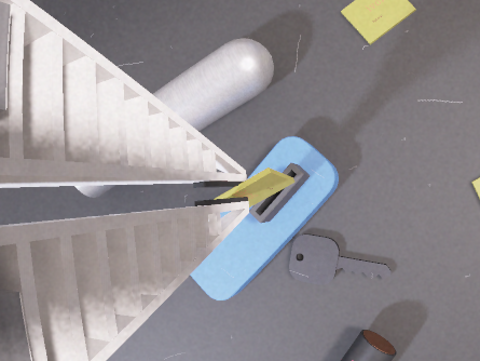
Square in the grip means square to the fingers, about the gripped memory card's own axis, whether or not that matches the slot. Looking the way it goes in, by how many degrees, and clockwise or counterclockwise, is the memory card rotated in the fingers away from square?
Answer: It's rotated 23° counterclockwise away from square.

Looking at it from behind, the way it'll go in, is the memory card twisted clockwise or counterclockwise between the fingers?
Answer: counterclockwise

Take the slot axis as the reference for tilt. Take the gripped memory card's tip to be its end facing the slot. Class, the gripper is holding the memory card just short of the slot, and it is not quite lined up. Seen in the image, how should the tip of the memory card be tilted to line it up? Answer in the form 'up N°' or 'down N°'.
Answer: up 3°

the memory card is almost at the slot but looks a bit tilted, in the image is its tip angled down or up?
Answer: its tip is angled down.

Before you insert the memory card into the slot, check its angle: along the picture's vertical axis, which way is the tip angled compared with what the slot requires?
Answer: Down

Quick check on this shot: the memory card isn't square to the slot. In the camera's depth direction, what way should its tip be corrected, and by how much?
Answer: Away from the camera, 2°

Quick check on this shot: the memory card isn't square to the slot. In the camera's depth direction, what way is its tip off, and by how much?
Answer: Toward the camera, 2°

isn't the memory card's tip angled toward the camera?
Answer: yes

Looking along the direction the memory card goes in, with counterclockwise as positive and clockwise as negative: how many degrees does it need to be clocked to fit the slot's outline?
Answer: 19°
